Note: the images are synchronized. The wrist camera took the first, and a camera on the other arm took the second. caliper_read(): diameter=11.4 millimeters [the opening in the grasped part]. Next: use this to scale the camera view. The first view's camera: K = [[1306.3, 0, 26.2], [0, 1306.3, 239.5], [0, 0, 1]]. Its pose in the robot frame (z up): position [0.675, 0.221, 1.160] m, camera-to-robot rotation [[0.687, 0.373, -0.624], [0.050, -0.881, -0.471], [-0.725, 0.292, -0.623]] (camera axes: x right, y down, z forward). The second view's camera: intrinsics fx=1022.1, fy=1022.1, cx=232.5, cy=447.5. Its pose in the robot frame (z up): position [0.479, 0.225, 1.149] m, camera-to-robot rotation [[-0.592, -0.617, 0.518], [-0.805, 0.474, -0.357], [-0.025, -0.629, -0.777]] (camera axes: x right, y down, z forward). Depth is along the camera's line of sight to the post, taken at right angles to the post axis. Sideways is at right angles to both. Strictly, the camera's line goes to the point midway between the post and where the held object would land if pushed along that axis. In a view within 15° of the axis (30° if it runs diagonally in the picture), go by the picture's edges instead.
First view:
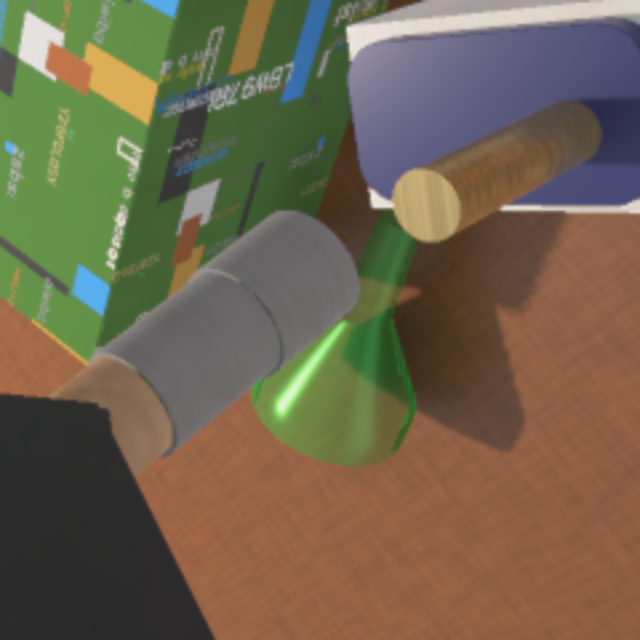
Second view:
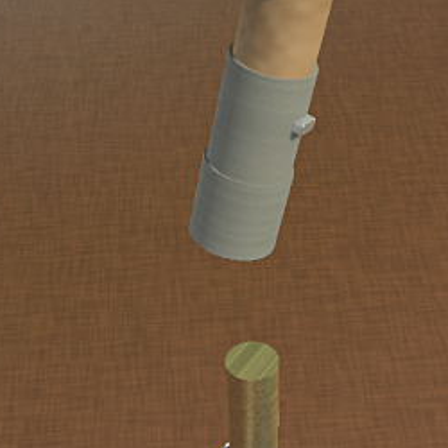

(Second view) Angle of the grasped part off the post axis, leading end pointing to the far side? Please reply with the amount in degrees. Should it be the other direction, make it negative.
-7
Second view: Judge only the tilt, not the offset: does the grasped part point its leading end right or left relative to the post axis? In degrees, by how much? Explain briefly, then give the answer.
Leading end at (231, 236)
30 mm back along its center line: (269, 76)
If it were straight, that would be at (226, 84)
The difference has a component of 43.3 px right
At about 6.35 px/mm, that's 43.3 / 6.35 = 6.8 mm
Its back end leans asin(6.8 / 30) = 13° that way, so its leading end points left
=> 13 deg left
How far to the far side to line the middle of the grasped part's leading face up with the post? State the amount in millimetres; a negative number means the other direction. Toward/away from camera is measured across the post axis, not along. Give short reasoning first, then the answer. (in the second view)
The second view: leading end at (231, 236), post at (252, 360)
The first view: leading end at (310, 262), post at (425, 205)
Let g be the gap along the axis, d the offset away from the second view's camera, and s the offset to the right in the second view
s ≈ -3.3 mm
In the second view it looks 22.1 mm out along the axis: 0.69 g + 0.72 d + 0.01 s = 22.1
In the first view it looks -0.3 mm across the axis (down is positive): 0.99 d + 0.15 s = -0.3
Solving: g = 31.9 mm, d = 0.2 mm
=> -0.2
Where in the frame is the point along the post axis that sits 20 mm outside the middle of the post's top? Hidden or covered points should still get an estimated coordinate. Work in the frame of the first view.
(346, 246)
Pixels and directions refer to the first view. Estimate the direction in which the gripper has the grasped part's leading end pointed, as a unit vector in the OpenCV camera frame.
[0.73, -0.50, 0.46]
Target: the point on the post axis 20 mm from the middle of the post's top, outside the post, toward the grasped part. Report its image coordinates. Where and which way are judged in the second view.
(250, 286)
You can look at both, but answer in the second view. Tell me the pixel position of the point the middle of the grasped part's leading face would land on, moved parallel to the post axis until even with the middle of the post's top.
(235, 360)
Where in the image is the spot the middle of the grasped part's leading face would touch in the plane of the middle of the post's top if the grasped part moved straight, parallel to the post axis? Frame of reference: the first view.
(441, 194)
